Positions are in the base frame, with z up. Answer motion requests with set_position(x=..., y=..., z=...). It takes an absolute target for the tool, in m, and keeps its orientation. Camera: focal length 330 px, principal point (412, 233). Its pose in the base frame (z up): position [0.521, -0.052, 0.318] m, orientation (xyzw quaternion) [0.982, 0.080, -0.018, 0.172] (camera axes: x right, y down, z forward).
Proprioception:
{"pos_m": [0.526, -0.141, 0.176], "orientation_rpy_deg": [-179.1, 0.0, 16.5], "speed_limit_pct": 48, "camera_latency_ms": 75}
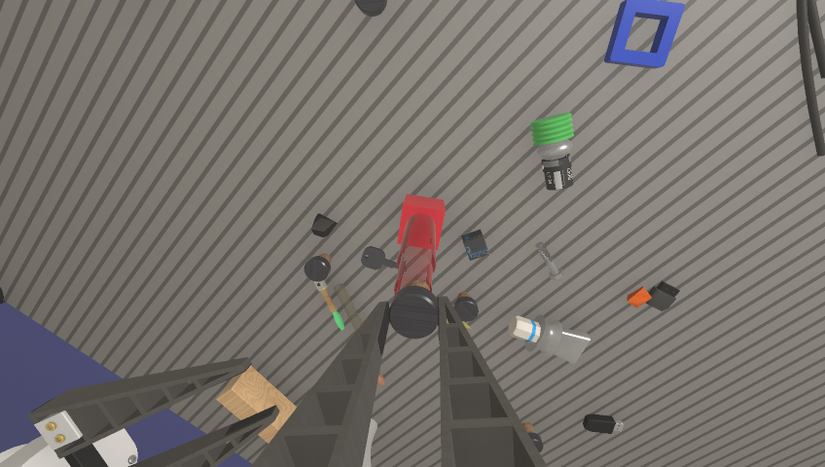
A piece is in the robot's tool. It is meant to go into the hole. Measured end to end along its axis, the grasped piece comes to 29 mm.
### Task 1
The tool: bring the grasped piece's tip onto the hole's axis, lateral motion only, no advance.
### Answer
set_position(x=0.523, y=-0.142, z=0.176)
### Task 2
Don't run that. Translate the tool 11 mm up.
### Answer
set_position(x=0.526, y=-0.141, z=0.187)
